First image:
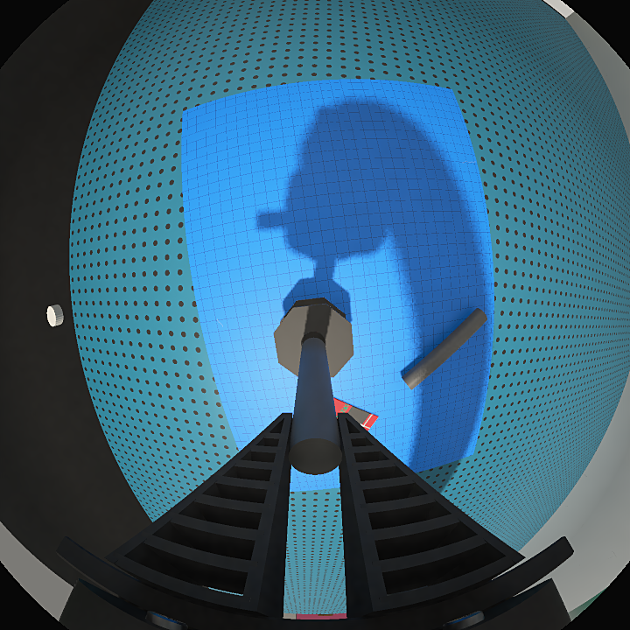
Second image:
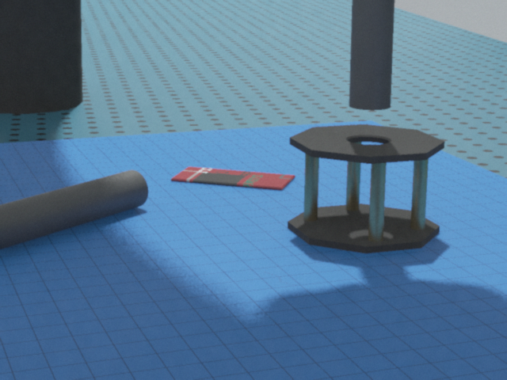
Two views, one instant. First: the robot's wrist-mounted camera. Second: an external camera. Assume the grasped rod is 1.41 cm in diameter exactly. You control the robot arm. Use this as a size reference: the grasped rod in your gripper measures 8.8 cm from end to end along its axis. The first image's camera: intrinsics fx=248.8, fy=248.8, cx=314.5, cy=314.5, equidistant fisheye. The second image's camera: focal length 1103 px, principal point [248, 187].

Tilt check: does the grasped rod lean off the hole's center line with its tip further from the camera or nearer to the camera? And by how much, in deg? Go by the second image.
0 deg

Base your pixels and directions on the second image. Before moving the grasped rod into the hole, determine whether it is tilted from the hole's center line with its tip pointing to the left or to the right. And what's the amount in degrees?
0 deg
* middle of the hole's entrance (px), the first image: [313, 343]
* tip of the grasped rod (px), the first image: [313, 349]
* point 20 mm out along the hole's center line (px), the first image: [313, 354]
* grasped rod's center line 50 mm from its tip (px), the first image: [314, 390]
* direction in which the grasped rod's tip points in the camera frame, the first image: [-0.01, -0.20, 0.98]
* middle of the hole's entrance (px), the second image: [368, 139]
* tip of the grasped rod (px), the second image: [369, 106]
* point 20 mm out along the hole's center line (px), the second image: [370, 82]
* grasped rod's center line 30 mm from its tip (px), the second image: [372, 17]
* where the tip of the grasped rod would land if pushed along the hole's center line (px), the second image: [368, 139]
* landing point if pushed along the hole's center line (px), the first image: [313, 343]
